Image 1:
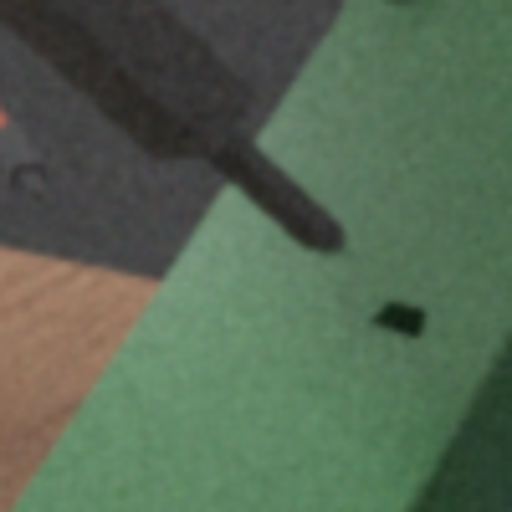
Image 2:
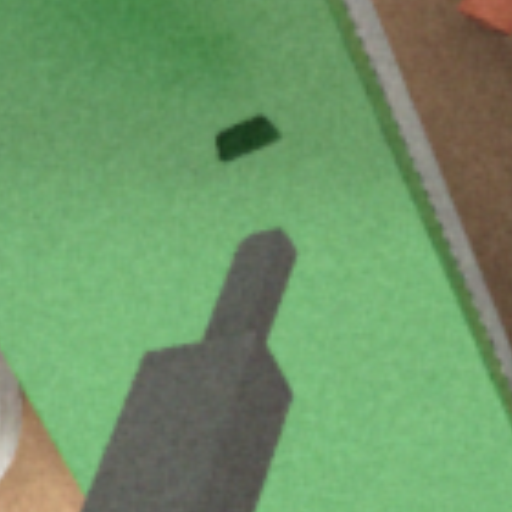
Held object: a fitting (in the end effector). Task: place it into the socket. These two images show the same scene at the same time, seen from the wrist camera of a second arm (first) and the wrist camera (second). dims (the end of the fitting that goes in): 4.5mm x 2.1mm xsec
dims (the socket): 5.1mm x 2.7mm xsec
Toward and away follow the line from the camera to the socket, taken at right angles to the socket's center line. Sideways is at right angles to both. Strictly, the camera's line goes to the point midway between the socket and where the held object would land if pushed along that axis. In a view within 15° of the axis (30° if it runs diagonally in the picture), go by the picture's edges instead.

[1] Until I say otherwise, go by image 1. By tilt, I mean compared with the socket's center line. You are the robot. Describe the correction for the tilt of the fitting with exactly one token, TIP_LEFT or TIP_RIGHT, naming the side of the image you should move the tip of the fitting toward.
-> TIP_LEFT
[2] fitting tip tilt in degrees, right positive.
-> 12
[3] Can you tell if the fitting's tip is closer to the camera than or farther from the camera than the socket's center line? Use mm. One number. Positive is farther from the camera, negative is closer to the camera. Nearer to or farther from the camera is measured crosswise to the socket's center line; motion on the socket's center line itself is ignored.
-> -0.6
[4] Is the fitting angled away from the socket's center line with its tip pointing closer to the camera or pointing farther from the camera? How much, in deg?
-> closer, 18°
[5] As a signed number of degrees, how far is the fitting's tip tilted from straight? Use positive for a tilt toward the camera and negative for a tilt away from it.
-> +18°
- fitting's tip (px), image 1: (333, 245)
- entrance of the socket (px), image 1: (401, 318)
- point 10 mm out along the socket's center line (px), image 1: (355, 249)
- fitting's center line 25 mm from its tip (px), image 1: (108, 36)
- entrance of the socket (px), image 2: (245, 137)
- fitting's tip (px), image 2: (269, 237)
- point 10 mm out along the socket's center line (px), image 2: (260, 204)
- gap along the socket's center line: 12.4 mm
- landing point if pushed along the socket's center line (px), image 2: (250, 153)
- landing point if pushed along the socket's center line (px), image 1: (391, 331)
